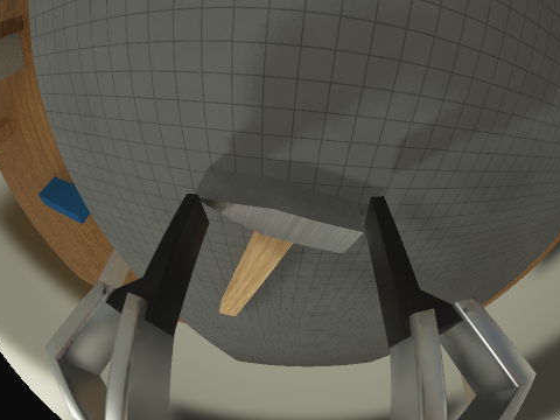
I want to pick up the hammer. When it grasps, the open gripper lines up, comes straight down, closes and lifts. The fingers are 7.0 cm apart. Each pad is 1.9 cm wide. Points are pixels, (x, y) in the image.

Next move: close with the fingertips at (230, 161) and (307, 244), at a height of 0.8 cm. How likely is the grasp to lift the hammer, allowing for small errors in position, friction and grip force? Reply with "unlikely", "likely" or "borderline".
borderline
